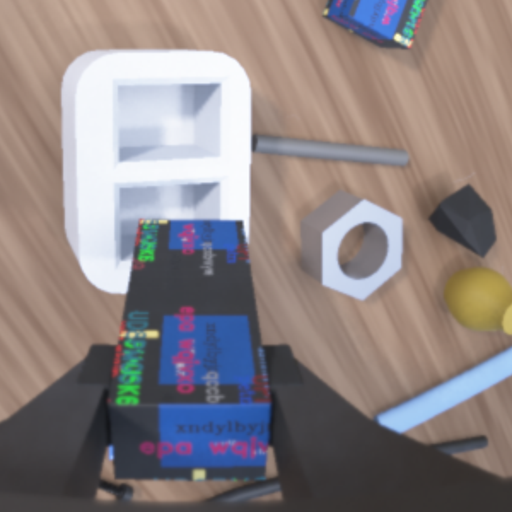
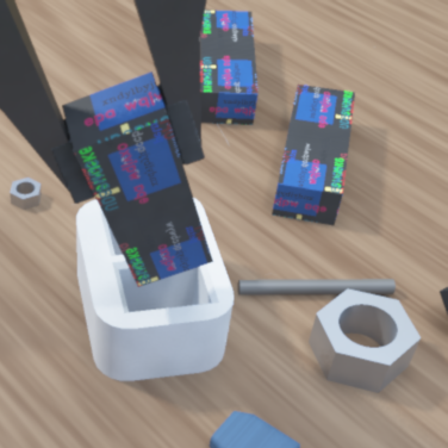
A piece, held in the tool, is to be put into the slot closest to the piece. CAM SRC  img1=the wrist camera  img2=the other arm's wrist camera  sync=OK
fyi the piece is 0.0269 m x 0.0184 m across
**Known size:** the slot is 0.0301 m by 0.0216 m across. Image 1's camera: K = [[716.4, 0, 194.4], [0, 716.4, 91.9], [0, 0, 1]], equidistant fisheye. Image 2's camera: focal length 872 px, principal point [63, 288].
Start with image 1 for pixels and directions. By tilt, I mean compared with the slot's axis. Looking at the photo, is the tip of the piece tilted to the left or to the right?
To the right.
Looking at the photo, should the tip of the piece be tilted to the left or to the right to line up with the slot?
To the left.
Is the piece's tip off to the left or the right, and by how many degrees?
The right, 18°
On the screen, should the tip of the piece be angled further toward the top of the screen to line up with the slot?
No
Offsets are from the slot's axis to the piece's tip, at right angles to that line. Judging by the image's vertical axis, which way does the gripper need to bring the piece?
Up
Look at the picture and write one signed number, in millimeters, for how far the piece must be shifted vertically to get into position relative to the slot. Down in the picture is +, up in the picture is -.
-3 mm
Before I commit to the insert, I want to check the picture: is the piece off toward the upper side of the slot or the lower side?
It's off toward the lower side in the picture.
